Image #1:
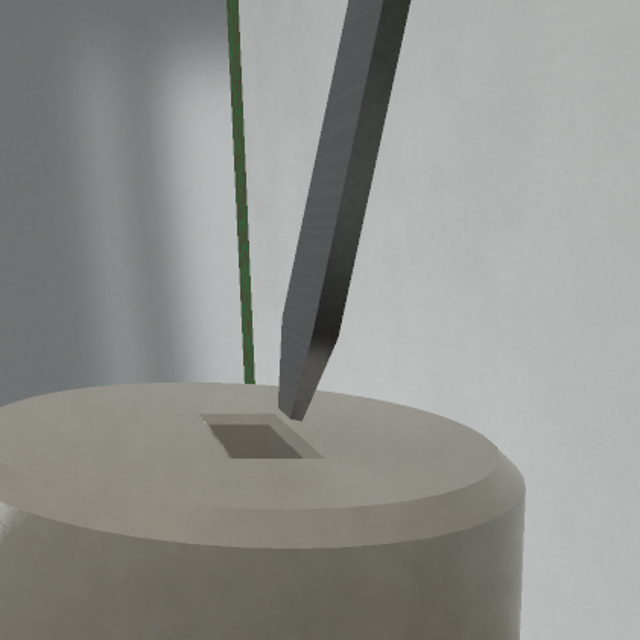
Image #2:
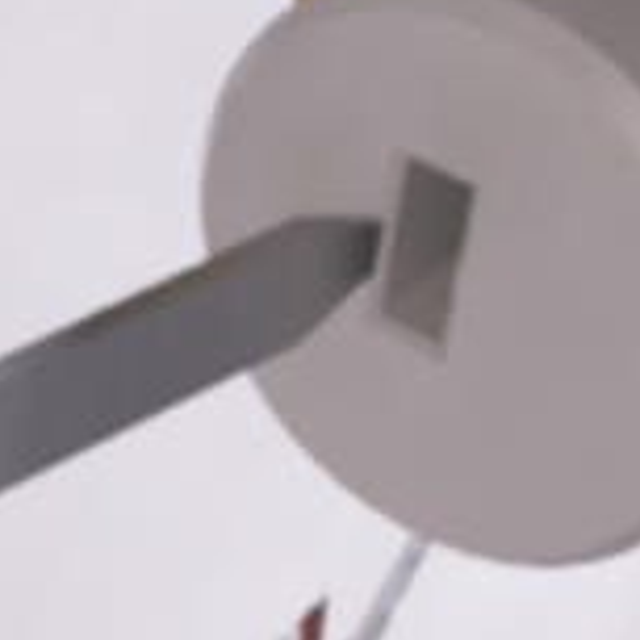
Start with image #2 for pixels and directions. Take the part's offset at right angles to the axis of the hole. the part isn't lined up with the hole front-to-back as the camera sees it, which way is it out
back, away from the camera
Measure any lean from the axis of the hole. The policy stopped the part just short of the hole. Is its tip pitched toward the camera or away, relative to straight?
Its tip is pitched toward the camera.
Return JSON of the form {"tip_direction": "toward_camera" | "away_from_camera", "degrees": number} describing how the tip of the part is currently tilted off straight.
{"tip_direction": "toward_camera", "degrees": 6}
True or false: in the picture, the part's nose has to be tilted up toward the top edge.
True
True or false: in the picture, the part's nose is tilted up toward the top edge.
False
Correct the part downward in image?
Yes
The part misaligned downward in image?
No
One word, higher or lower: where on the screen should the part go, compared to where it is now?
lower
